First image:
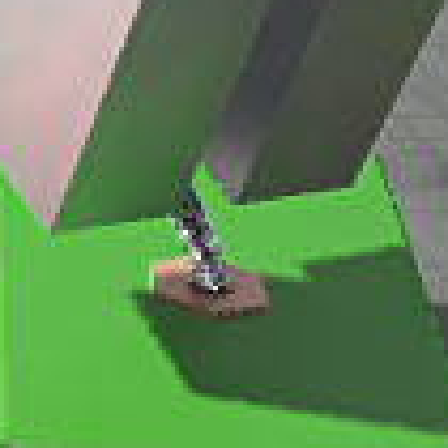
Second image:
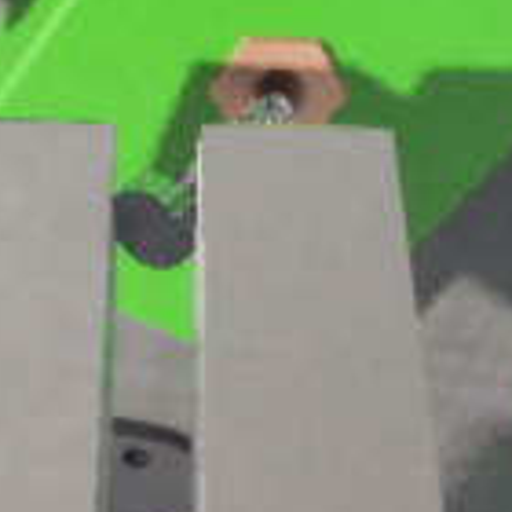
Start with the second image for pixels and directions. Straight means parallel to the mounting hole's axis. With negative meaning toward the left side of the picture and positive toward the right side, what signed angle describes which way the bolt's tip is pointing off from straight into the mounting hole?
+31°
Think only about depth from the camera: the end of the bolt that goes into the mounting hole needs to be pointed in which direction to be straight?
Toward the camera
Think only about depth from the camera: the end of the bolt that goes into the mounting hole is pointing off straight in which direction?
Away from the camera
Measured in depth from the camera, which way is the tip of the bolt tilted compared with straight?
Away from the camera
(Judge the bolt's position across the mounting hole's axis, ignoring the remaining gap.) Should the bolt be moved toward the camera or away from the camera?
toward the camera
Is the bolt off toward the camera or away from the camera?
away from the camera
